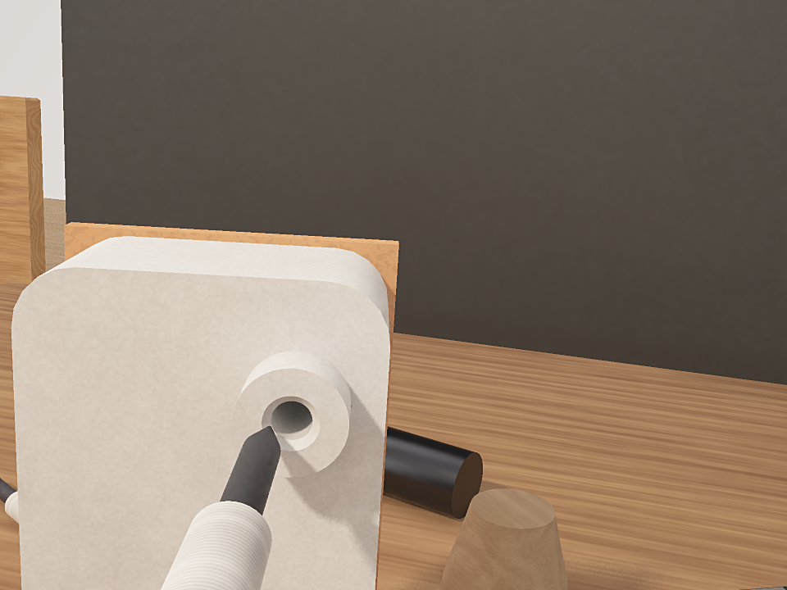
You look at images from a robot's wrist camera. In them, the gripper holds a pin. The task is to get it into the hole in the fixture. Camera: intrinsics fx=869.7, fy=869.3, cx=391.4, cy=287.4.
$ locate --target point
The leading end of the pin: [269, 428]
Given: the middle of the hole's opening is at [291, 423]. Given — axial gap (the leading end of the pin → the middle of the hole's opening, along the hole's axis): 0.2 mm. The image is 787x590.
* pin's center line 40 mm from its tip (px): [220, 567]
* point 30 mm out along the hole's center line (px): [267, 517]
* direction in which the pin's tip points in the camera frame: [0.00, -0.23, 0.97]
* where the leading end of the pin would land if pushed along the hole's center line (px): [269, 427]
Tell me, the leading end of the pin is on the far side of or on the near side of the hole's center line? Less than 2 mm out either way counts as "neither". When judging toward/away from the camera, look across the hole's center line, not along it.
neither
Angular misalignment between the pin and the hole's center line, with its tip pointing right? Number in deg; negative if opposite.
1
